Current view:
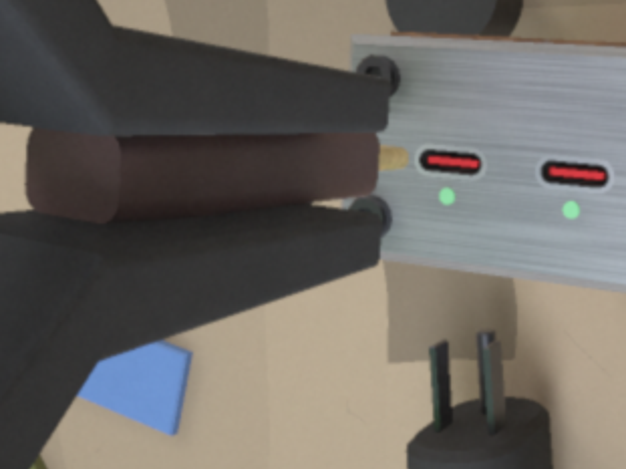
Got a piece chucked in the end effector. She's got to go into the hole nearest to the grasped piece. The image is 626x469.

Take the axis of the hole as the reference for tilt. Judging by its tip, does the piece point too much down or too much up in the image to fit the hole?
down
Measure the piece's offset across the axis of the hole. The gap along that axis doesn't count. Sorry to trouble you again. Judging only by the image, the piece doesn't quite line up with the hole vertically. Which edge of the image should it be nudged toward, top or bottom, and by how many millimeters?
Bottom, 1.7 mm
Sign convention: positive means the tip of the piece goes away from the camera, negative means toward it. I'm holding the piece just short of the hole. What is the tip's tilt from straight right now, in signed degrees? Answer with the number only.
-7
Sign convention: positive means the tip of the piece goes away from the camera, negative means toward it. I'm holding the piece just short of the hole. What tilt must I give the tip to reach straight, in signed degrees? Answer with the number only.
7
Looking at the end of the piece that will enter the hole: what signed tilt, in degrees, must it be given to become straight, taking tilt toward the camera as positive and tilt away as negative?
-7°
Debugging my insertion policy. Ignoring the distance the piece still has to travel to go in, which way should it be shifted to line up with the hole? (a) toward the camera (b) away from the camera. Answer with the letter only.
a
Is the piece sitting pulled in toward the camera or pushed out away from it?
Pushed out away from the camera, 3.5 mm.
